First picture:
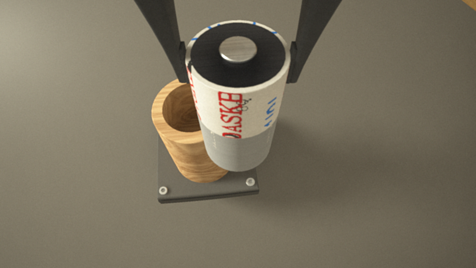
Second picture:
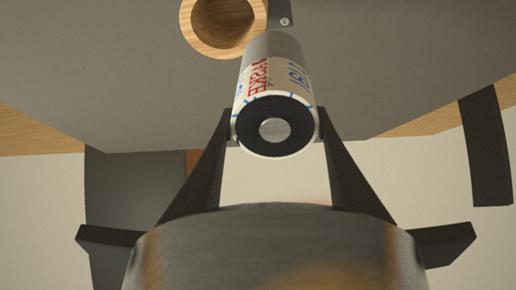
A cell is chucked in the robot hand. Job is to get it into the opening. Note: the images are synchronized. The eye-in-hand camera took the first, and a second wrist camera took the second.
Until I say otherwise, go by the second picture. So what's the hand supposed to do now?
Move the cell 30.3 mm left and 16.2 mm towards the camera. Then slide it straight in.
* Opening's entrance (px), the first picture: (191, 105)
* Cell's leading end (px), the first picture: (237, 141)
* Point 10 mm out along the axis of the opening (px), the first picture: (188, 95)
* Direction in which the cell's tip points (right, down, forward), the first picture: [0.00, 0.48, 0.88]
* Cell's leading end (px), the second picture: (273, 58)
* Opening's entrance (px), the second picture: (222, 20)
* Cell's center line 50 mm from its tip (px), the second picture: (274, 111)
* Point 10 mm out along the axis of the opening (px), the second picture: (219, 26)
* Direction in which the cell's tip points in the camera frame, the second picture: [0.04, -0.68, 0.74]
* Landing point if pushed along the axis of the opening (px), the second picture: (273, 57)
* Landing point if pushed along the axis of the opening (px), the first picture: (237, 142)
